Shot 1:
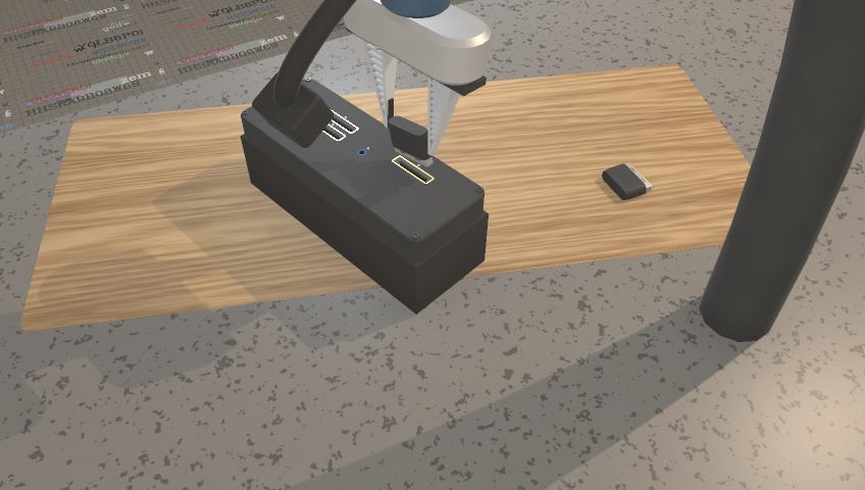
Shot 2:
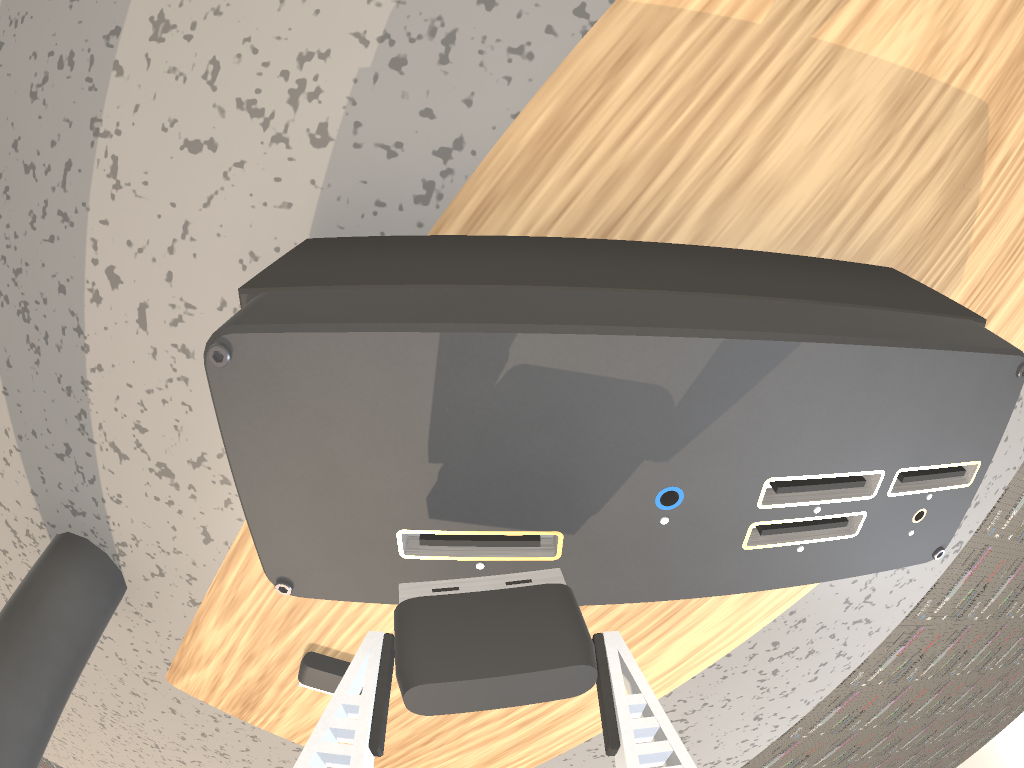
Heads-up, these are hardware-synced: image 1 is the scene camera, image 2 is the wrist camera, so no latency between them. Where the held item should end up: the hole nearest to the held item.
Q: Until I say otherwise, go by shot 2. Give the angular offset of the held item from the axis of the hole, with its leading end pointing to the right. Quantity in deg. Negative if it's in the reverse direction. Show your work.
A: Leading end at (480, 586)
20 mm back along its center line: (495, 657)
If it were straight, that would be at (479, 662)
The difference has a component of 15.5 px to the right
At about 5.3 px/mm, that's 15.5 / 5.3 = 2.9 mm
Its back end leans asin(2.9 / 20) = 8° that way, so its leading end points to the left
=> -8
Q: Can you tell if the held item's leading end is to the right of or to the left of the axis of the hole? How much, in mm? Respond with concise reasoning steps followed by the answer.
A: Leading end at (480, 586), hole at (479, 546)
Gap along the axis ≈ 10.9 mm
Pushed straight in, it lands at (481, 551)
Its miss has a component of 1.7 px to the right
Scale that way ≈ 4.36 px/mm
Offset = 1.7 / 4.36 = 0.4 mm
=> 0.4 mm right
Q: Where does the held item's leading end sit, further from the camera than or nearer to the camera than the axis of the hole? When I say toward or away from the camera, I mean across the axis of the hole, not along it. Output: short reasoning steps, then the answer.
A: Shot 2: leading end at (480, 586), hole at (479, 546)
Shot 1: leading end at (413, 157), hole at (412, 169)
Let g be the gap along the axis, d the offset away from shot 2's camera, and s the offset to the right in shot 2
s ≈ 0.4 mm
In shot 2 it looks 8.8 mm out along the axis: 0.7 g + 0.72 d = 8.8
In shot 1 it looks 1.0 mm across the axis (right is positive): 0.74 d - 0.68 s = 1.0
Solving: g = 10.8 mm, d = 1.7 mm
=> further
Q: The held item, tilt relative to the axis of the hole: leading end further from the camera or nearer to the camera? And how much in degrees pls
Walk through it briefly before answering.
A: If it were straight, the held item would be seen about 48° from end-on
It's seen about 45° from end-on
Its back end leans 48 - 45 = 3° nearer to the camera, so its leading end points further from the camera
=> 3° further
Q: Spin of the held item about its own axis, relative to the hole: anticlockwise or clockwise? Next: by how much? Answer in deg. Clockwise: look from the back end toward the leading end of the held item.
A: 0°
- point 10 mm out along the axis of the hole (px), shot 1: (412, 159)
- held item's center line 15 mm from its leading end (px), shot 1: (410, 140)
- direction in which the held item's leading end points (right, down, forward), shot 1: [0.14, 0.72, 0.68]
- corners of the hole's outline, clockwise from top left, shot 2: (401, 533), (558, 534), (556, 556), (403, 555)
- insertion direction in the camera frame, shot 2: [-0.03, -0.46, 0.89]
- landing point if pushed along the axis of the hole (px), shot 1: (414, 168)
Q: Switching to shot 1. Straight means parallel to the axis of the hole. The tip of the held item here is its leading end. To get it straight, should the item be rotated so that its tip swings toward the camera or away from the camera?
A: Away from the camera
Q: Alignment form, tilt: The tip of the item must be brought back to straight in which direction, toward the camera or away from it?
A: The tip must be brought back 4° away from the camera.
